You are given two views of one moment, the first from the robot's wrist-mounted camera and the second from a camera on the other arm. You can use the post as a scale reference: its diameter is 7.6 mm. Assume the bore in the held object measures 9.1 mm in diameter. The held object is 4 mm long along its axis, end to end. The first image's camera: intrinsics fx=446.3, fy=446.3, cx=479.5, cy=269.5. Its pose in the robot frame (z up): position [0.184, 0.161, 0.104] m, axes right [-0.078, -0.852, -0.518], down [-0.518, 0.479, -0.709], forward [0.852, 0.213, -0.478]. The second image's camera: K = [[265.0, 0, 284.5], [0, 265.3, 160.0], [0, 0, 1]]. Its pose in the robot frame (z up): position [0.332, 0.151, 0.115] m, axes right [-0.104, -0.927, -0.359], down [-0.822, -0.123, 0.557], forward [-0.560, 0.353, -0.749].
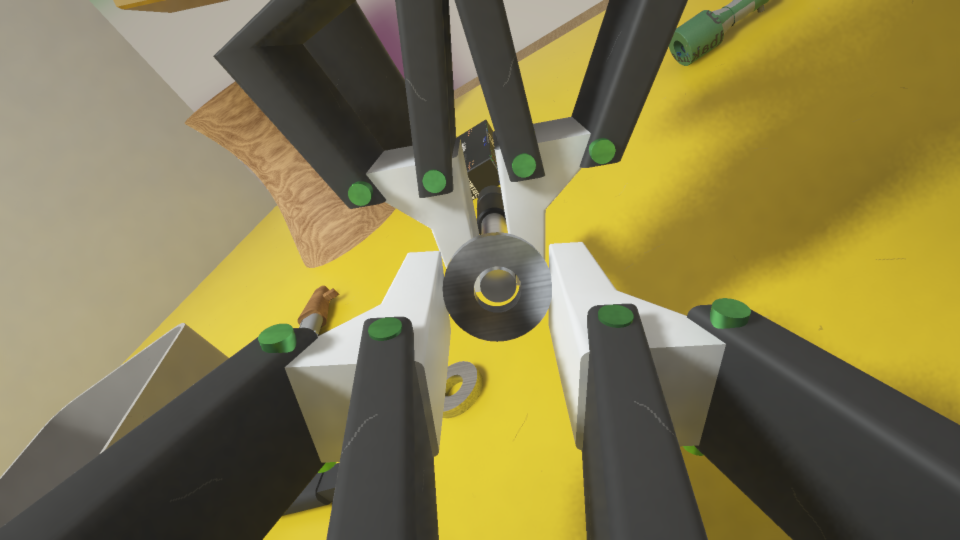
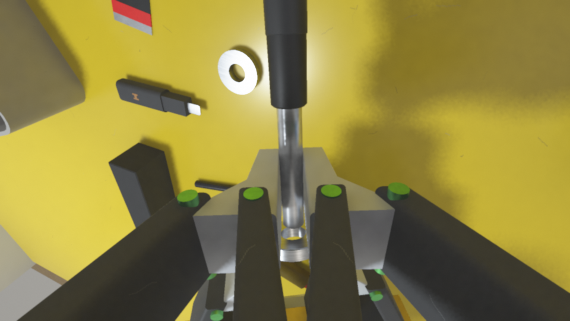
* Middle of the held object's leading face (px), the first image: (496, 284)
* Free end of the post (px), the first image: (498, 286)
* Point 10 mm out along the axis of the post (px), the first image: (499, 309)
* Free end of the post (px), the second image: (293, 221)
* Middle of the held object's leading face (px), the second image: (293, 232)
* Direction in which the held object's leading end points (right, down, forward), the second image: [-0.09, -0.96, -0.26]
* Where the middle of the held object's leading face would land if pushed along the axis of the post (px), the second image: (293, 225)
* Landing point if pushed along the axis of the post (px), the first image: (496, 277)

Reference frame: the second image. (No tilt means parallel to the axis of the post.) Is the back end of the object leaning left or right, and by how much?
Right, 3°

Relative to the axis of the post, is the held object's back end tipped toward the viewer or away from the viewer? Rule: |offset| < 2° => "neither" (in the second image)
Toward

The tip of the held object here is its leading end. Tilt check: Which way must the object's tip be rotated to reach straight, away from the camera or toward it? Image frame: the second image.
The tip must be rotated 10° toward the camera.

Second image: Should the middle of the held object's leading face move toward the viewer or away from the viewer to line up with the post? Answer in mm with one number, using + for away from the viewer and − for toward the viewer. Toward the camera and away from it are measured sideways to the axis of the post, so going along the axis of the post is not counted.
2.0

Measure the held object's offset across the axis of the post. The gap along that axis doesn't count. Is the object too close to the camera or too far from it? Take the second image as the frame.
Too close

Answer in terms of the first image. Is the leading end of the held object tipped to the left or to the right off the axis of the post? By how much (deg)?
Left, 2°
